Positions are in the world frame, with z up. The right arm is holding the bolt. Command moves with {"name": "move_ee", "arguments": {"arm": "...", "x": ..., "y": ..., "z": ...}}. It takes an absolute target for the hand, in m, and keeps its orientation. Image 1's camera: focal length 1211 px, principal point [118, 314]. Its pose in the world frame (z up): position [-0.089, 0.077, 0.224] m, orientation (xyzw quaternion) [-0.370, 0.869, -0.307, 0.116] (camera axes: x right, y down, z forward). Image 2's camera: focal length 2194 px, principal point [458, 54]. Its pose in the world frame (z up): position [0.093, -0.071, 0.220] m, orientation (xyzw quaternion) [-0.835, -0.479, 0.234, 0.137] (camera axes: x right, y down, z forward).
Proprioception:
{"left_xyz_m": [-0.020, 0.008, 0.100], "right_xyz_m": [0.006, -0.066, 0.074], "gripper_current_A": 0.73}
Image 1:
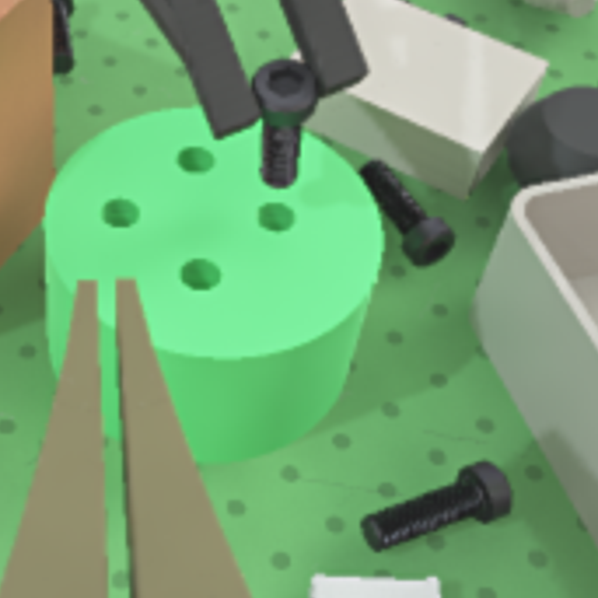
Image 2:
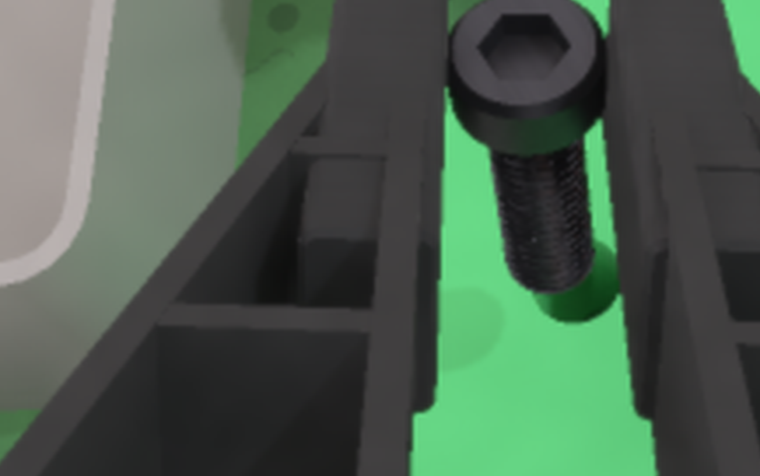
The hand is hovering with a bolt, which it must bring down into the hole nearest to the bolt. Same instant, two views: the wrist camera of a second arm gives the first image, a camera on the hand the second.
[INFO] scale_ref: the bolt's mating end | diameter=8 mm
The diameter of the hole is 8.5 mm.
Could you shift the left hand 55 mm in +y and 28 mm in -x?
{"name": "move_ee", "arguments": {"arm": "left", "x": -0.048, "y": 0.063, "z": 0.100}}
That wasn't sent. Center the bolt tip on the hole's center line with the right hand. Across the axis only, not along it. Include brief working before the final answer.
Now at [0.006, -0.066, 0.074]
Move by [-0.002, 0.001, 0.000]
x: 0.006 - 0.002 = 0.004
y: -0.066 + 0.001 = -0.065
z: 0.074 + 0.000 = 0.074
Final answer: {"name": "move_ee", "arguments": {"arm": "right", "x": 0.004, "y": -0.065, "z": 0.074}}
